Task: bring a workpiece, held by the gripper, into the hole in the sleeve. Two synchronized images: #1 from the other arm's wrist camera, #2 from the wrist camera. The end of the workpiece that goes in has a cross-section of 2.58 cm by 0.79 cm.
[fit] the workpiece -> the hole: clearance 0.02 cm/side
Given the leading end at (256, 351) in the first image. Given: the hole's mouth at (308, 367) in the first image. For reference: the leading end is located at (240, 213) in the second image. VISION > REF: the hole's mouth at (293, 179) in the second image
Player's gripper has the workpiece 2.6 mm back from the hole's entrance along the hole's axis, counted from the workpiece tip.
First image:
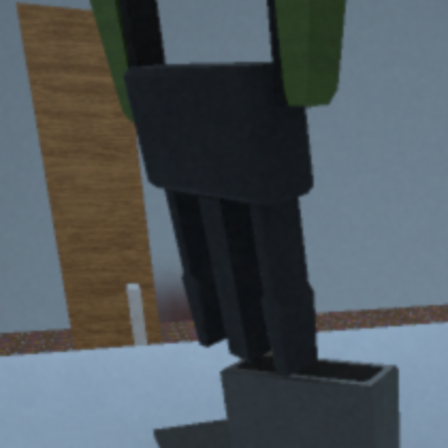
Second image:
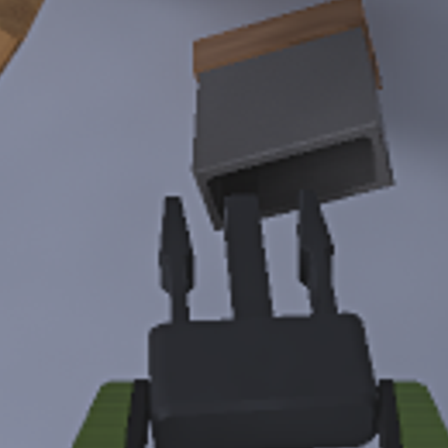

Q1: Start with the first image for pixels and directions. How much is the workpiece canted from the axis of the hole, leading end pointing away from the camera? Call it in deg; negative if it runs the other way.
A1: +8
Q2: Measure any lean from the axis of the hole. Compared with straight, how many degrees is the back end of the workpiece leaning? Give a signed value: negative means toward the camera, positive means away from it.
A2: -8°
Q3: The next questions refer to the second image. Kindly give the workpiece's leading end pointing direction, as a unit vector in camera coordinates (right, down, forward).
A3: [-0.09, -0.74, 0.67]
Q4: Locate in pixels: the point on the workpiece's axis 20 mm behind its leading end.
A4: (250, 302)
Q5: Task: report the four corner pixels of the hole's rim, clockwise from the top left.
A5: (204, 178), (370, 134), (382, 180), (221, 222)
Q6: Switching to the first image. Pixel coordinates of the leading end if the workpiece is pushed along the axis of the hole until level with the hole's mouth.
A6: (258, 365)
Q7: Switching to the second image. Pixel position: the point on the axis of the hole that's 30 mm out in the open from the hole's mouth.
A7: (300, 295)
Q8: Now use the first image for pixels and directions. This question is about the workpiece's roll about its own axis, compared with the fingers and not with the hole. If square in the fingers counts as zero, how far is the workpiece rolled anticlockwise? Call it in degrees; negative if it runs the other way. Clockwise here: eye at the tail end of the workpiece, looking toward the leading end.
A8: 0
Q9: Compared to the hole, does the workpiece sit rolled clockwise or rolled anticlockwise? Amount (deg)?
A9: 17° clockwise
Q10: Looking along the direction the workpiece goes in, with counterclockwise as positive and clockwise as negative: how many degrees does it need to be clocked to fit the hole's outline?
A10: 17°
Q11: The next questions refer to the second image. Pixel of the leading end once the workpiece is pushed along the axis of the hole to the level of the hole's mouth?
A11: (240, 204)
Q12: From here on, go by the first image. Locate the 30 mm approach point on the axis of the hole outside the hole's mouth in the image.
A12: (292, 185)
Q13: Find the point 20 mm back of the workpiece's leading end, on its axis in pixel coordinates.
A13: (237, 238)
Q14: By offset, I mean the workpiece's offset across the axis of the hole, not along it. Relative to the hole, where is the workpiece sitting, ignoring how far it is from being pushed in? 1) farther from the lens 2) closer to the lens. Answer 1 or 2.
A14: 1
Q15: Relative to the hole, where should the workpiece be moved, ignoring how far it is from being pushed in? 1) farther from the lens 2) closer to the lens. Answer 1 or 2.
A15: 2
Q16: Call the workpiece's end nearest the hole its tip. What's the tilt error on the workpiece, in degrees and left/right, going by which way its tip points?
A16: 2° right
